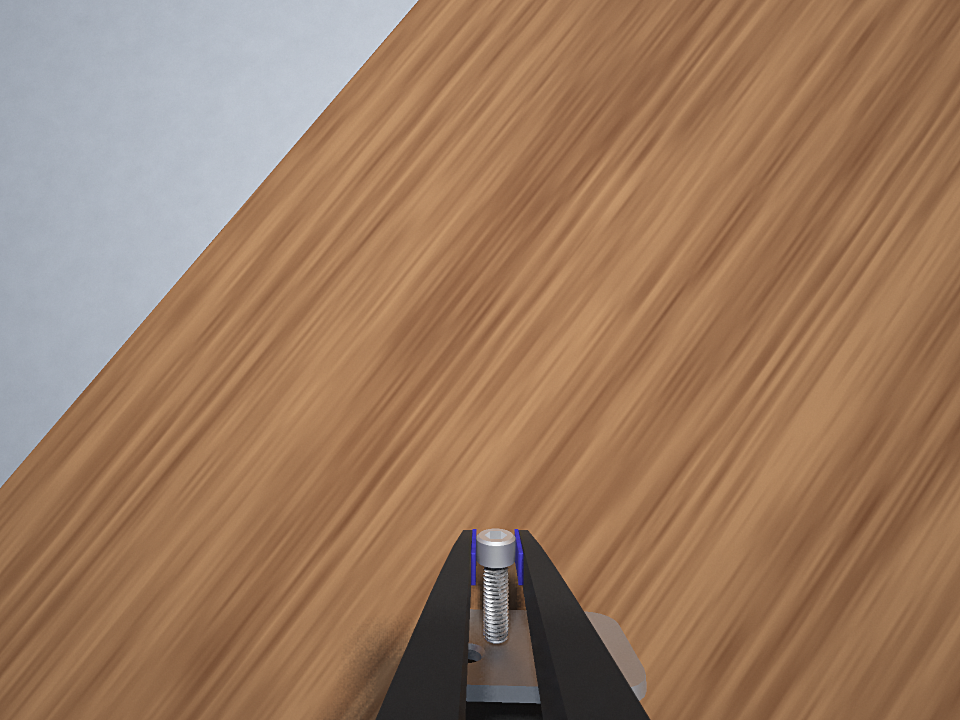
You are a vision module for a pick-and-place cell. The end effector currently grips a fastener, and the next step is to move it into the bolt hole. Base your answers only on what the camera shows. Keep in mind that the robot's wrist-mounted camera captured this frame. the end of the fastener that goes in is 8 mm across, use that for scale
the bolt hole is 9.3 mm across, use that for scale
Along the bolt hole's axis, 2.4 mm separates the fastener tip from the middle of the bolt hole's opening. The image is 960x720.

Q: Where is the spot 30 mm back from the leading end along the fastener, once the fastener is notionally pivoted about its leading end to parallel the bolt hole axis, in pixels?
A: (495, 536)

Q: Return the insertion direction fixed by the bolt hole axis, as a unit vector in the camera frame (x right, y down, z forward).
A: [0.00, 0.99, -0.14]

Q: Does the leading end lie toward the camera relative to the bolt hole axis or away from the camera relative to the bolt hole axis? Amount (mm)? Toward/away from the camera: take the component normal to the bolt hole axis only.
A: away, 5.2 mm

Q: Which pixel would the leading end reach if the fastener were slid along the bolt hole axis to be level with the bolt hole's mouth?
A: (495, 644)

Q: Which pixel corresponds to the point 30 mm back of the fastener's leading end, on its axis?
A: (495, 540)

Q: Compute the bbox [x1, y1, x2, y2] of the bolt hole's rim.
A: [450, 645, 481, 661]

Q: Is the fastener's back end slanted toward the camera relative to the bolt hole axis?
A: yes

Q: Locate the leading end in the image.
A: (495, 636)

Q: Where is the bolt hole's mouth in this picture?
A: (466, 652)

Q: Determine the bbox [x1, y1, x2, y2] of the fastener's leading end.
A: [483, 628, 508, 643]

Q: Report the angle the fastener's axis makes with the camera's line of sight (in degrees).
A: 58°

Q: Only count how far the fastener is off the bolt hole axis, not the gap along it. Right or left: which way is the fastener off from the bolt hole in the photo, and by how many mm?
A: Right, 9.2 mm

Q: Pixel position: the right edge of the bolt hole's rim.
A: (481, 652)
